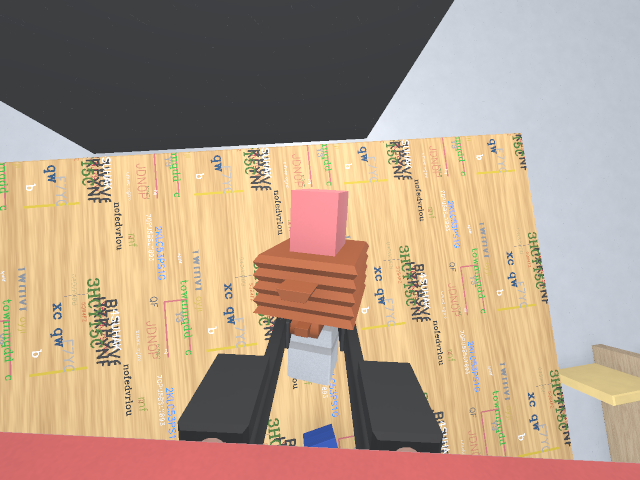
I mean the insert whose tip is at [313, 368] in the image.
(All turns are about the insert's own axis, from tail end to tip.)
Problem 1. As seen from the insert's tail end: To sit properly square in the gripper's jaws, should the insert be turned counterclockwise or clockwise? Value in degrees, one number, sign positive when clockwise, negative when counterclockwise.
-13.9
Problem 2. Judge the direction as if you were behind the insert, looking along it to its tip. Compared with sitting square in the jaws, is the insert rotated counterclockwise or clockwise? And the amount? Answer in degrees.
Clockwise, 13.9 deg
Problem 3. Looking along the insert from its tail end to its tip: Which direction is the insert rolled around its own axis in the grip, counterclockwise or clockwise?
Clockwise
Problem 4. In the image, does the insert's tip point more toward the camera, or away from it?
Away
